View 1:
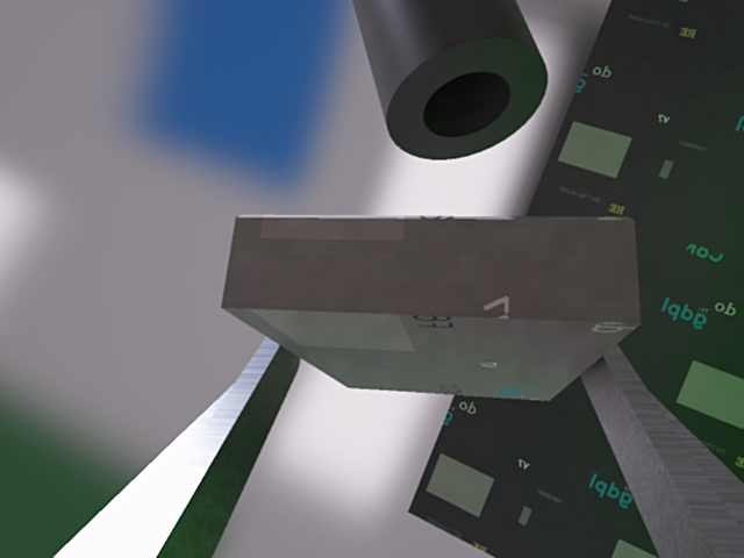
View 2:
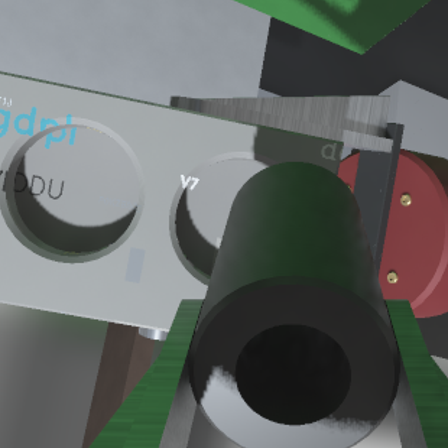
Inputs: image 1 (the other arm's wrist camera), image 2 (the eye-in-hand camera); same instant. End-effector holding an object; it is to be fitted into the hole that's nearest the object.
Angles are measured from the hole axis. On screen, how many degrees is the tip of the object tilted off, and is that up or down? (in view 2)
15°, up
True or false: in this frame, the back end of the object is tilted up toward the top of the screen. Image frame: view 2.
False
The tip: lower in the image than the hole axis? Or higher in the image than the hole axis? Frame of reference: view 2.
Higher
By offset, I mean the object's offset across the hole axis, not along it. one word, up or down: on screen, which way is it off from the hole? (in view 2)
up
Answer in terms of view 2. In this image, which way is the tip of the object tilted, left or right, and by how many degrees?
Right, 10 degrees
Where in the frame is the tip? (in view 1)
(466, 106)
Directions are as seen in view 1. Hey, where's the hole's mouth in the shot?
(448, 265)
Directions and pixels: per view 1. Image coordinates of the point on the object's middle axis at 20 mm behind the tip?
(444, 44)
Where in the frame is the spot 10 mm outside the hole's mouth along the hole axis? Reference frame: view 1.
(450, 224)
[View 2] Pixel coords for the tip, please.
(294, 226)
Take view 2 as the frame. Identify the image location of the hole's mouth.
(240, 223)
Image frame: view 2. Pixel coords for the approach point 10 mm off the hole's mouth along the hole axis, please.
(243, 224)
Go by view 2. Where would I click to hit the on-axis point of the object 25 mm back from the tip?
(294, 259)
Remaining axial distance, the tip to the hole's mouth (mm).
34 mm
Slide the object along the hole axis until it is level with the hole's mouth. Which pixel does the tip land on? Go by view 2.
(276, 220)
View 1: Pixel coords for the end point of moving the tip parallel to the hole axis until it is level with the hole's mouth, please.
(461, 248)
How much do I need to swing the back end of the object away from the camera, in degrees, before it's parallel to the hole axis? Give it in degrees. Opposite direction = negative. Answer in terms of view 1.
-8
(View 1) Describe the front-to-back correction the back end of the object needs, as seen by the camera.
Leaning toward the camera
